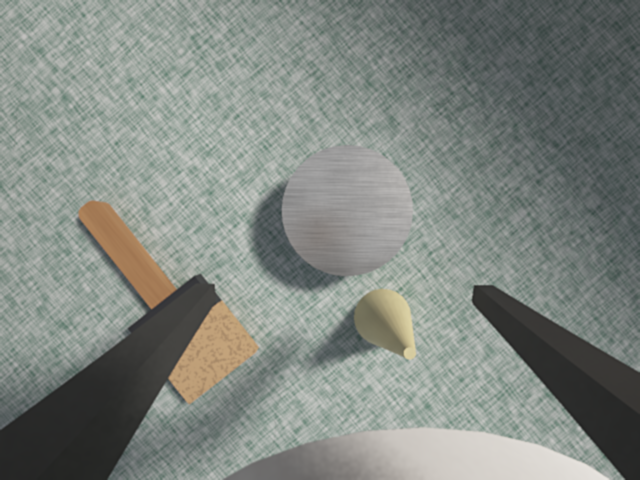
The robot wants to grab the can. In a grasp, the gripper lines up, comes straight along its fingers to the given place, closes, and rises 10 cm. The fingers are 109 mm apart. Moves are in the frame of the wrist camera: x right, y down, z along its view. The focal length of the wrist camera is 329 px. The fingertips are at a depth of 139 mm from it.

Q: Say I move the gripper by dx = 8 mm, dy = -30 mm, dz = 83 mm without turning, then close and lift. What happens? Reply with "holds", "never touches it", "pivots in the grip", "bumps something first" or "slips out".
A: holds

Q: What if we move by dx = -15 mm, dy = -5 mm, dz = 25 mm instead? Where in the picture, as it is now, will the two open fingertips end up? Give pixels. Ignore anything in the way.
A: (201, 274) and (419, 275)

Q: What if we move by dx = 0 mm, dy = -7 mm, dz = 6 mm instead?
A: (220, 274) and (466, 275)

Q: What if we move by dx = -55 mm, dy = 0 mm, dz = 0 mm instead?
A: (85, 291) and (342, 293)

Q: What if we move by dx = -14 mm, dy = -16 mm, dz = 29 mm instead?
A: (205, 252) and (418, 253)
